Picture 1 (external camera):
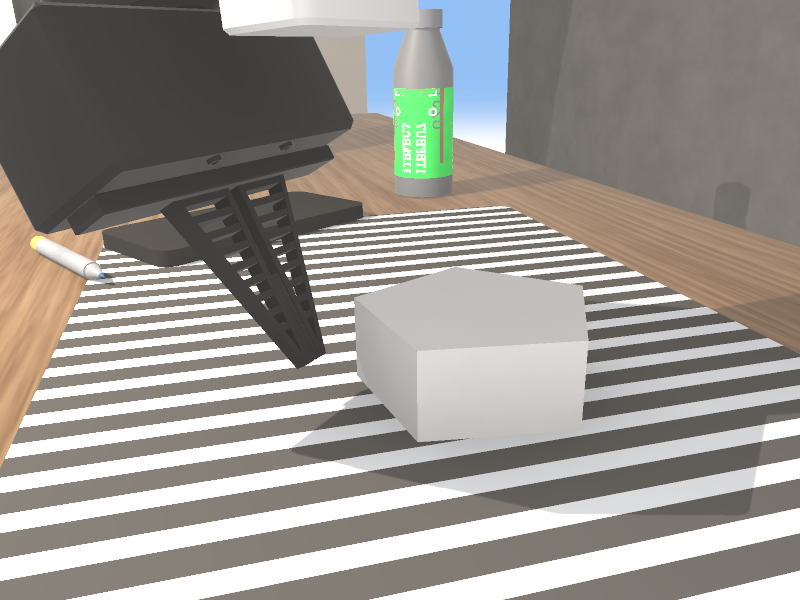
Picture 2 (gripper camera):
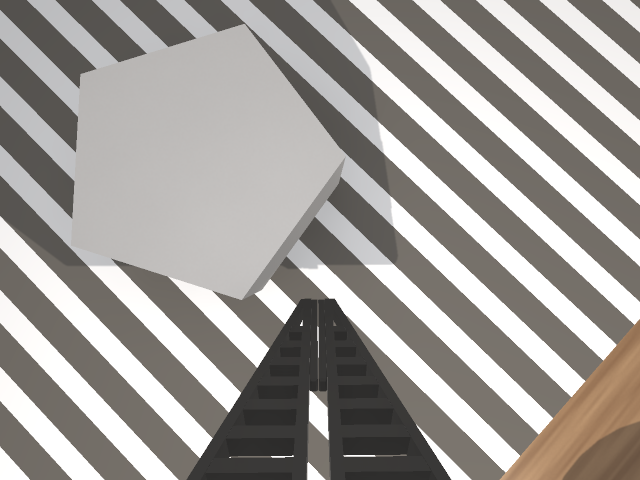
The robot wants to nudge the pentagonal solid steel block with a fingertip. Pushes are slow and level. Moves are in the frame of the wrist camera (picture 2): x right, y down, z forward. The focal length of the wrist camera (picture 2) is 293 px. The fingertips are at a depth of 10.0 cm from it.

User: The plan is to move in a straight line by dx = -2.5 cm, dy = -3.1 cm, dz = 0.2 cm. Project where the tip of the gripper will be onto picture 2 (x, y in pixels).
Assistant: (247, 213)

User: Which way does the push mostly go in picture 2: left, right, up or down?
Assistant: up

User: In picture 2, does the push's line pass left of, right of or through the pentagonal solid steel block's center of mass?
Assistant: Through it

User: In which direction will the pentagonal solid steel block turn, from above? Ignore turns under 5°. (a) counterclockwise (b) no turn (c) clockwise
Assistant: b
